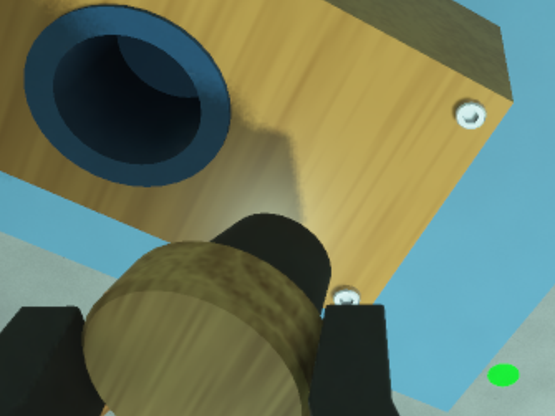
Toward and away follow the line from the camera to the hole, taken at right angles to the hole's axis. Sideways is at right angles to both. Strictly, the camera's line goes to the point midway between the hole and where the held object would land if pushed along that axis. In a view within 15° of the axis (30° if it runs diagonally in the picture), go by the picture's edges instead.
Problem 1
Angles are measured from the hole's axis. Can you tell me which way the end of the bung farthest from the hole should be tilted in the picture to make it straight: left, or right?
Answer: Right
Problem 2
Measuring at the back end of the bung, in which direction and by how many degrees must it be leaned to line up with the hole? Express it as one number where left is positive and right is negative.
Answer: -12°
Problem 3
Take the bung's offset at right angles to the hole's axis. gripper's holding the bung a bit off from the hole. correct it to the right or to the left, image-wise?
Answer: to the left
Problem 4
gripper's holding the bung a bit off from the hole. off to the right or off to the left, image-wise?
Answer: to the right
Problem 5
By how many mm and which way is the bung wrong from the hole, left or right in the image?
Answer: 34.3 mm right
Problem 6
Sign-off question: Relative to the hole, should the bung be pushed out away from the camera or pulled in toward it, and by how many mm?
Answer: In toward the camera, 5.5 mm
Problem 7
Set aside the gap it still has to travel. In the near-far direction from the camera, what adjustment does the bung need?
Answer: Move it nearer the camera.
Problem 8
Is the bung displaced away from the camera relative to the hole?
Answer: Yes
